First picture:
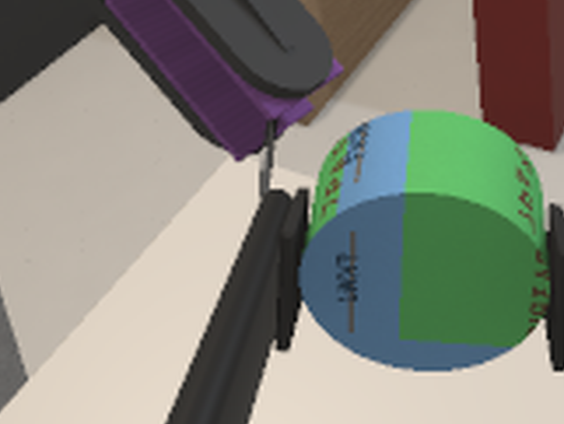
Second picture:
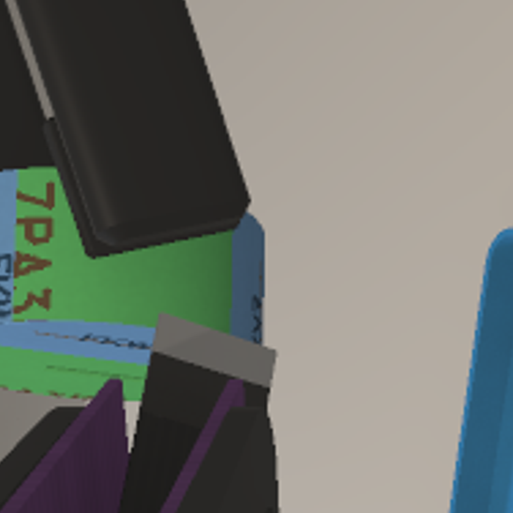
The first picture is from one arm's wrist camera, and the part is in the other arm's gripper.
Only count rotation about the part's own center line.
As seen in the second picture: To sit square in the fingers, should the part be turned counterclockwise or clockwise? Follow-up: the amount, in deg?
29.8° counterclockwise
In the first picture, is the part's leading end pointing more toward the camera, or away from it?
toward
